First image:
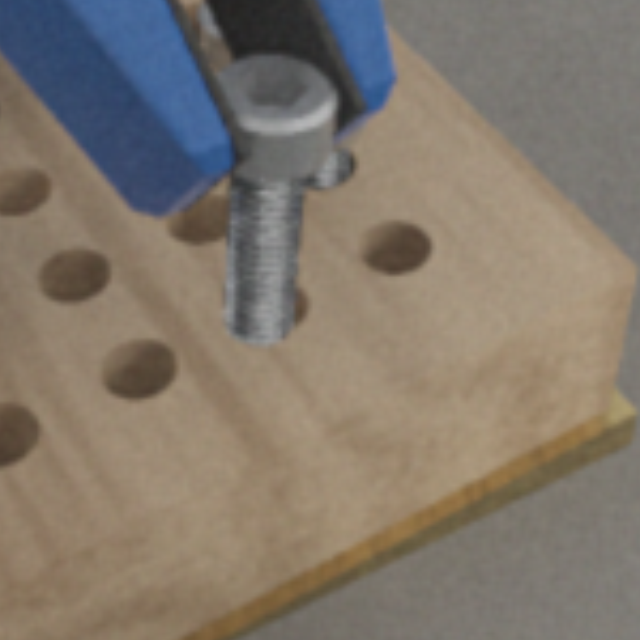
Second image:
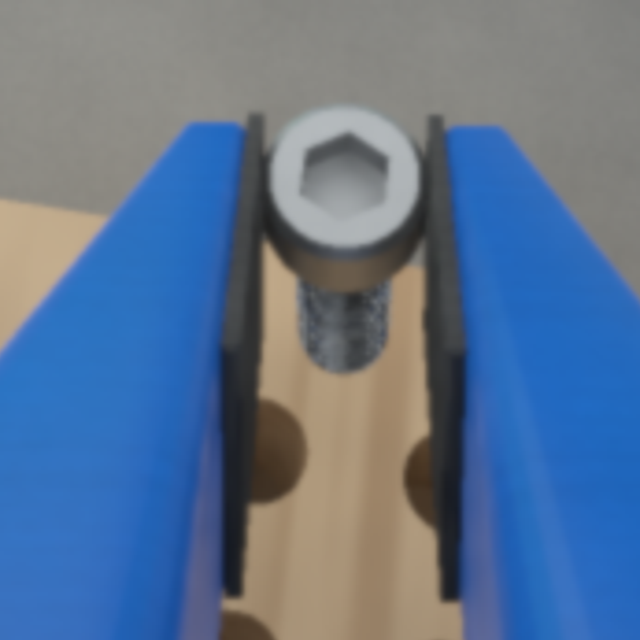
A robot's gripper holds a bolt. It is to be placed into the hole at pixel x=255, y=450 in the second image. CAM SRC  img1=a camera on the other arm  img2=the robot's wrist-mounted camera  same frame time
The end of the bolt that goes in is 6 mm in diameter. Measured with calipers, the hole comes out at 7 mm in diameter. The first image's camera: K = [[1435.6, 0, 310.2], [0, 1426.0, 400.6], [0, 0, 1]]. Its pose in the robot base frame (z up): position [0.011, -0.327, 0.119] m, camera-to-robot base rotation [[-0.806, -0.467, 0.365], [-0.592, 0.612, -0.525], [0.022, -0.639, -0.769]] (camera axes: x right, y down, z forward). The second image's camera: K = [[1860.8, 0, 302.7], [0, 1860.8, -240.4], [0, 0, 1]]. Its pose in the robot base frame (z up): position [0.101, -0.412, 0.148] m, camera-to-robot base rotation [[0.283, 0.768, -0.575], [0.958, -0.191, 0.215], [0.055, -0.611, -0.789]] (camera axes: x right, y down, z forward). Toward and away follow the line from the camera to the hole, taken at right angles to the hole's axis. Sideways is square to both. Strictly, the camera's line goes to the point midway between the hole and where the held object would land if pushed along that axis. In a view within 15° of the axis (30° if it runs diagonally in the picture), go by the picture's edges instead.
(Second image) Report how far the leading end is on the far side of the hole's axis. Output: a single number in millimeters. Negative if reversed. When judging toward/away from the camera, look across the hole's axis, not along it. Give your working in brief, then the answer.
The second image: leading end at (343, 332), hole at (255, 450)
The first image: leading end at (258, 323), hole at (270, 306)
Let g be the gap along the axis, d the offset away from the second image's camera, and s the offset to the right in the second image
s ≈ 2.5 mm
In the second image it looks 8.7 mm out along the axis: 0.31 g + 0.95 d - 0.03 s = 8.7
In the first image it looks -1.3 mm out along the axis: 0.66 g - 0.74 d - 0.13 s = -1.3
Solving: g = 6.5 mm, d = 7.1 mm
=> +7.1
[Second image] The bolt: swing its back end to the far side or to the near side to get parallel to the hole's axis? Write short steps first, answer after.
If it were straight, the bolt would be seen about 22° from end-on
It's seen about 20° from end-on
Its back end leans 22 - 20 = 2° to the near side, so its leading end points to the far side
=> far side
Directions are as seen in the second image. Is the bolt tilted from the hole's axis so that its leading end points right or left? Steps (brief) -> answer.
Leading end at (343, 332)
20 mm back along its center line: (344, 204)
If it were straight, that would be at (397, 205)
The difference has a component of 49.2 px left
At about 17.89 px/mm, that's 49.2 / 17.89 = 2.8 mm
Its back end leans asin(2.8 / 20) = 8° that way, so its leading end points right
=> right
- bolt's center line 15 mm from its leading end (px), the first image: (267, 183)
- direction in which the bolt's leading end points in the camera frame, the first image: [-0.07, 0.67, 0.73]
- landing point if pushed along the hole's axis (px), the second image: (328, 366)
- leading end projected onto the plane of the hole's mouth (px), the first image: (264, 371)
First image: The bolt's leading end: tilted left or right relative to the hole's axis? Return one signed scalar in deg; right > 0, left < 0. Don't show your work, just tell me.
-7
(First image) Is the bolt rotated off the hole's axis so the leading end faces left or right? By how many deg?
7° left
